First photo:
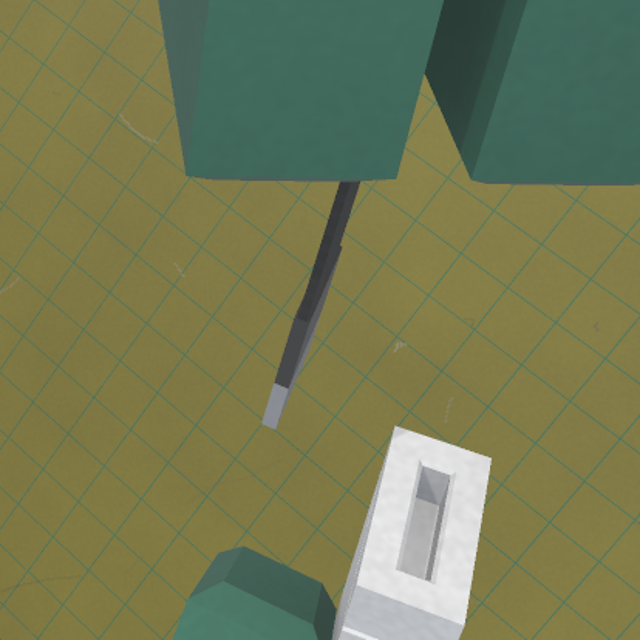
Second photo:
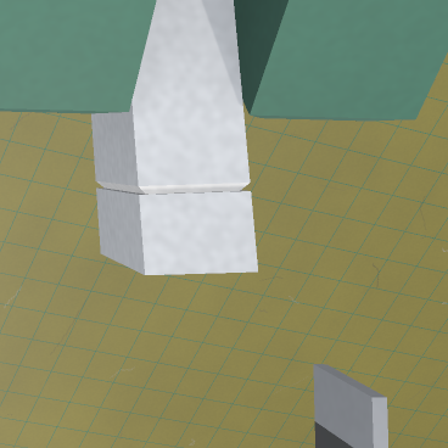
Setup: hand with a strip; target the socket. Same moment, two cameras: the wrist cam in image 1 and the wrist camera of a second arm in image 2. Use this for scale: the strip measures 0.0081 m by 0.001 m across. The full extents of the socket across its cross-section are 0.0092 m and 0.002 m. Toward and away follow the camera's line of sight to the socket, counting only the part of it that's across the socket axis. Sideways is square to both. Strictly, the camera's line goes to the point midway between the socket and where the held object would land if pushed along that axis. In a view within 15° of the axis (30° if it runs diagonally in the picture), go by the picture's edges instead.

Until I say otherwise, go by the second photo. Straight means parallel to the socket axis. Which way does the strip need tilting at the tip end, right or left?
Left
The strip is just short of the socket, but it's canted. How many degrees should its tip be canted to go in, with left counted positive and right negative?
+4°
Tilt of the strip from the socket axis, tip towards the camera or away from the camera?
towards
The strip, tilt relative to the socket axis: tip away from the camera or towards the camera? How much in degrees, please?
towards, 2°
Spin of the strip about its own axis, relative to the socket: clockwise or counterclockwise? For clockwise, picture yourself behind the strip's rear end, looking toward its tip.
clockwise
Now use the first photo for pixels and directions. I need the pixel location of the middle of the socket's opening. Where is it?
(427, 518)
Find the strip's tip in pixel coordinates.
(286, 385)
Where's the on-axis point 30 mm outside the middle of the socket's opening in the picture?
(543, 197)
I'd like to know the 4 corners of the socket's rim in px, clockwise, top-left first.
(423, 463), (451, 472), (431, 578), (400, 567)
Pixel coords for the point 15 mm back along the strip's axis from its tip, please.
(338, 222)
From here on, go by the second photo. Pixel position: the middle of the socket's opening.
(171, 261)
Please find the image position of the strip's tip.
(348, 379)
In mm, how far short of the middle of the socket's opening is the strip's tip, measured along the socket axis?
8 mm
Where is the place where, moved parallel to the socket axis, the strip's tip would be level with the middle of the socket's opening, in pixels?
(335, 256)
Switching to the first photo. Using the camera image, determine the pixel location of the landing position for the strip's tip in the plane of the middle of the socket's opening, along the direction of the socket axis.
(269, 460)
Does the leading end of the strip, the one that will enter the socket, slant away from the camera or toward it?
toward
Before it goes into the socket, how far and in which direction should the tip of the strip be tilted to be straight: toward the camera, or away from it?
3° away from the camera
